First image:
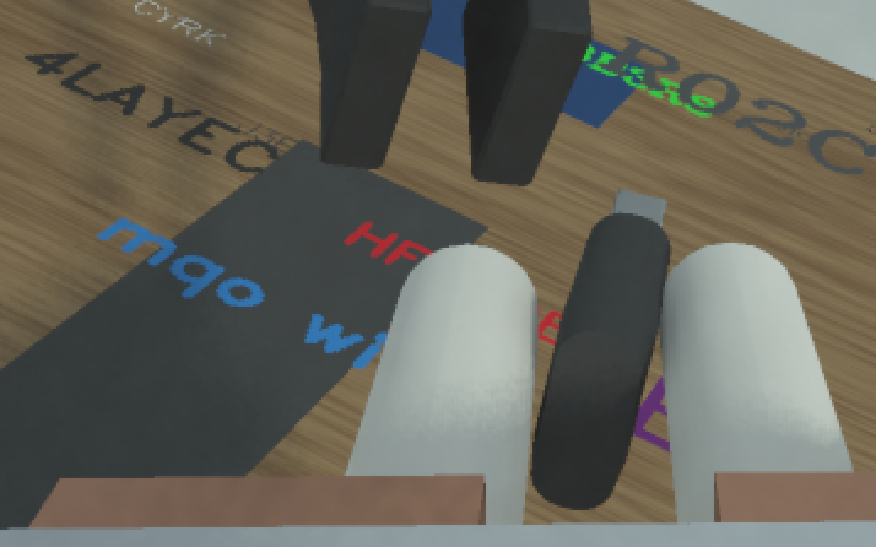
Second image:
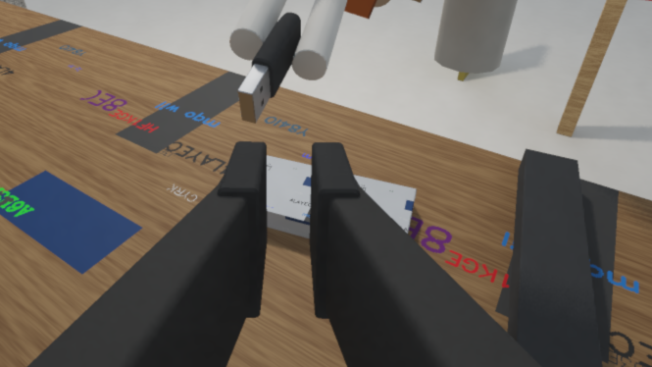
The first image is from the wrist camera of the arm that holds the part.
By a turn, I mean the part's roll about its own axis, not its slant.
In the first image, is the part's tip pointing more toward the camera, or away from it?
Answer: away

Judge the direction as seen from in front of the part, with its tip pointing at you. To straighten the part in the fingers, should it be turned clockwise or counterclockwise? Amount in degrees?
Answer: clockwise, 13 degrees
